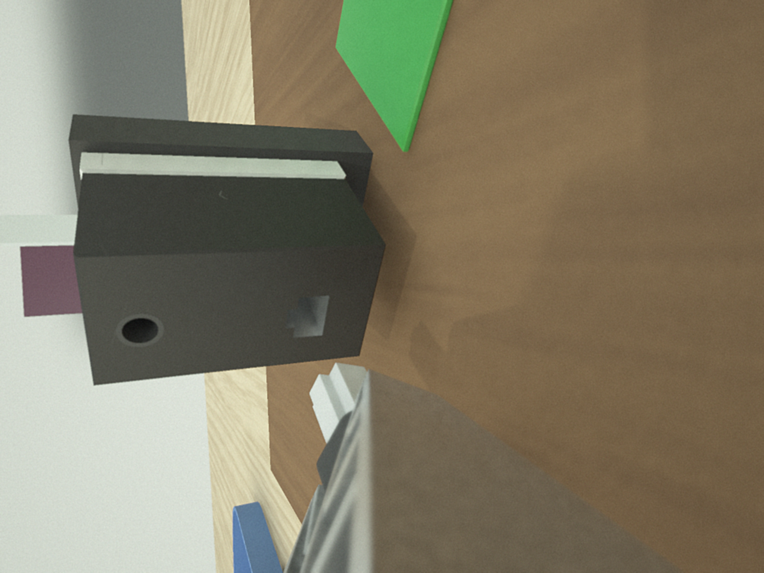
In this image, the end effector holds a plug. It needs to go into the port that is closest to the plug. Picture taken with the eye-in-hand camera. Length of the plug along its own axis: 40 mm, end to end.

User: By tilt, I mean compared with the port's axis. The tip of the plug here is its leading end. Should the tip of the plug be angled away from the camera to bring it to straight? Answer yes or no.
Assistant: no

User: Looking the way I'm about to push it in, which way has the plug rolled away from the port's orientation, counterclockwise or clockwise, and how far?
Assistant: Clockwise, 18°.
